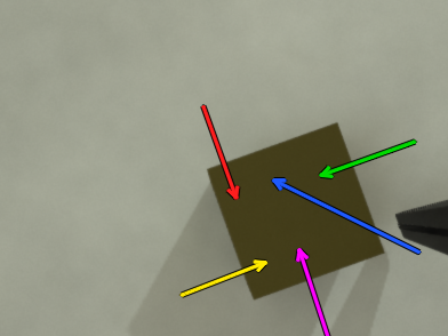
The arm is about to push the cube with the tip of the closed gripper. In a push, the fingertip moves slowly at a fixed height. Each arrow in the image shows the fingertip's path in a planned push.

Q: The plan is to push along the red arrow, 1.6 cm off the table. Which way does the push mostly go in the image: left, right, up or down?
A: down

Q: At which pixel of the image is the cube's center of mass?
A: [286, 212]

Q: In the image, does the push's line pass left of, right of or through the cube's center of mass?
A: Left of it

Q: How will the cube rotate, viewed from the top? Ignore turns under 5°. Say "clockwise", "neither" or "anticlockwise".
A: anticlockwise
